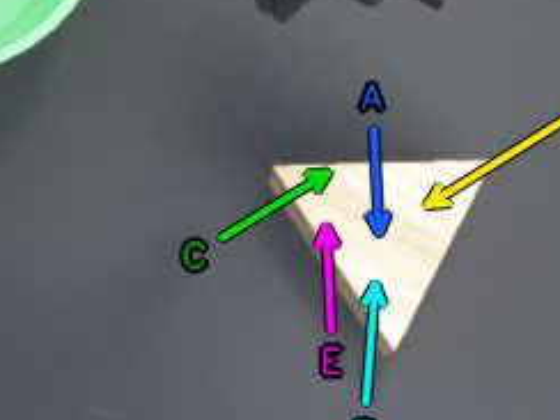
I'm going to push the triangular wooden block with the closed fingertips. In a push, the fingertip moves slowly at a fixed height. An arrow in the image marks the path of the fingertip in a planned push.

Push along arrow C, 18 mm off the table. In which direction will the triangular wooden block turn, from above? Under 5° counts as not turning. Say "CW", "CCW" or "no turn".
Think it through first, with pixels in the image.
The push goes from (221, 237) to (328, 172).
In the image, it goes mostly right.
The center of mass is at (380, 231). Projected to the push's height, it's at (384, 227).
The push's line passes above the center of mass.
Pushing right, above the center of mass, turns it clockwise.
Answer: CW
